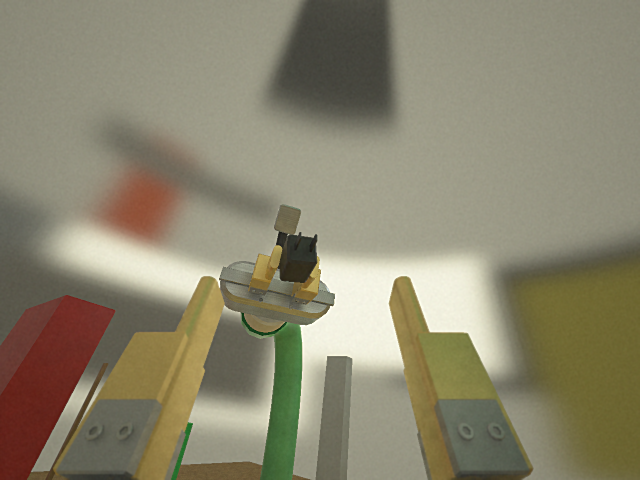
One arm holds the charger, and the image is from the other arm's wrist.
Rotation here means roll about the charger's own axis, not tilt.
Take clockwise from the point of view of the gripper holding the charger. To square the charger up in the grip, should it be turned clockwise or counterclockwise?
Counterclockwise

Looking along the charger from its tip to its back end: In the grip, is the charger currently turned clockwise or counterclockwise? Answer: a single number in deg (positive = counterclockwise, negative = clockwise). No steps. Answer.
9.0
